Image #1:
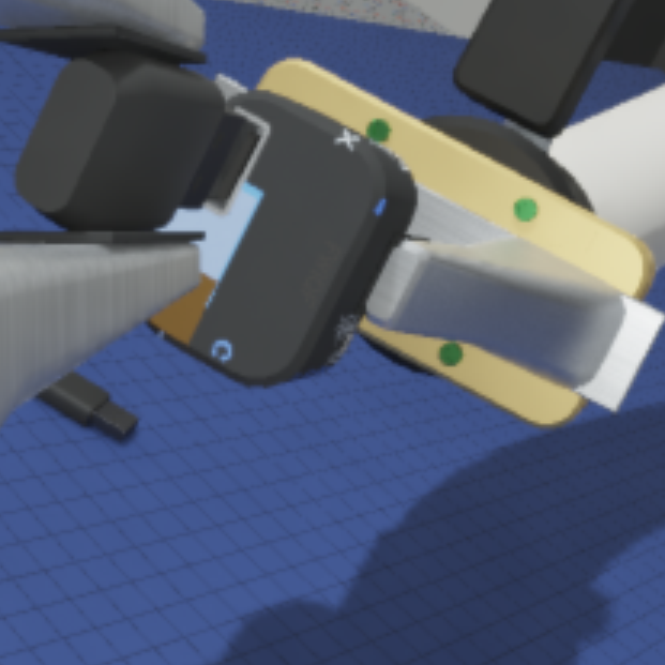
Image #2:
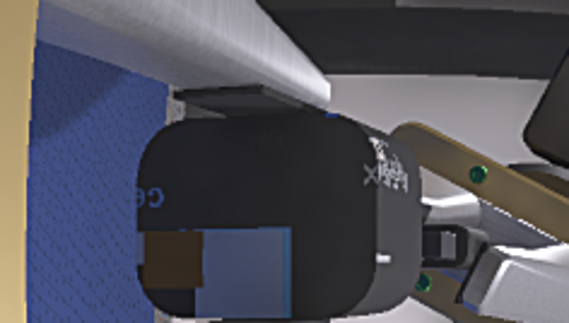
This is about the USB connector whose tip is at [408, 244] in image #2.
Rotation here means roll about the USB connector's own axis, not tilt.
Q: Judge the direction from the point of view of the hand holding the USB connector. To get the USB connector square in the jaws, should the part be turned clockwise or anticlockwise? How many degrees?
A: 28° anticlockwise
